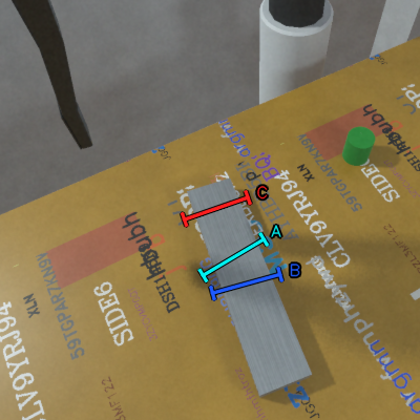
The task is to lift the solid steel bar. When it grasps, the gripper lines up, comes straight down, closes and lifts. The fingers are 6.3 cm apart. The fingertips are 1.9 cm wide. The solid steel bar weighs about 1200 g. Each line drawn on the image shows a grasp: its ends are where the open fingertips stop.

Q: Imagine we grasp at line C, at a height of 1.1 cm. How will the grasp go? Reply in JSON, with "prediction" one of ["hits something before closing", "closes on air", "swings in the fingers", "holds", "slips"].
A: {"prediction": "swings in the fingers"}
